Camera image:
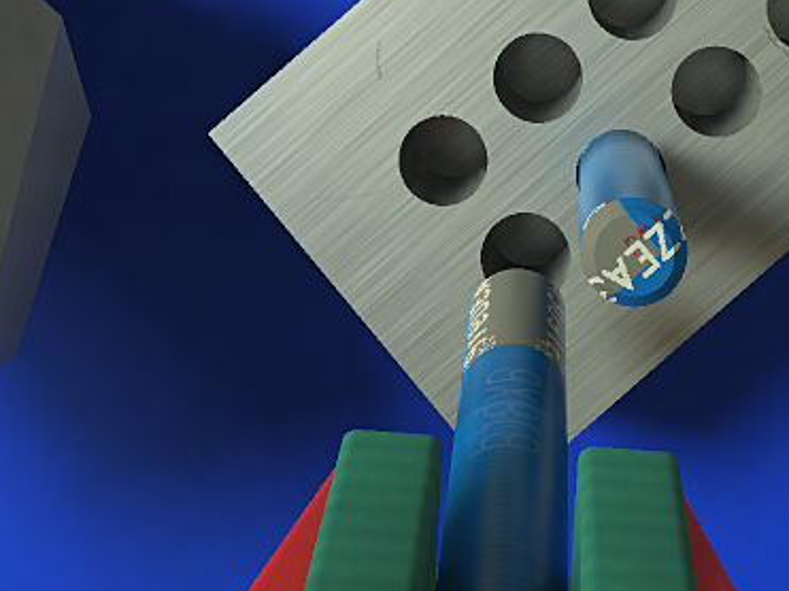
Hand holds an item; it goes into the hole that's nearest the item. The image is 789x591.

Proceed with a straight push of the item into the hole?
Not yet. Swing the item's tail end 11° up in the image, pivoting on its tip. Then guide it straight in.
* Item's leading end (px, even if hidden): (518, 308)
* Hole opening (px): (525, 258)
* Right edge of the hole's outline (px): (570, 258)
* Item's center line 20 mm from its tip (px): (510, 440)
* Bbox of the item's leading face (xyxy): [483, 275, 553, 341]
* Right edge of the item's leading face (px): (553, 308)
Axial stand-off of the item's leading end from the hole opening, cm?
Unclear when looking along the axis: about 1.00 to 2.60 cm. A look from the side would help.
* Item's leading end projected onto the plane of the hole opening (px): (525, 259)
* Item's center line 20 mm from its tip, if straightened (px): (507, 384)
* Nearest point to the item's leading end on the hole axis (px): (518, 306)
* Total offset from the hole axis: 0.02 cm
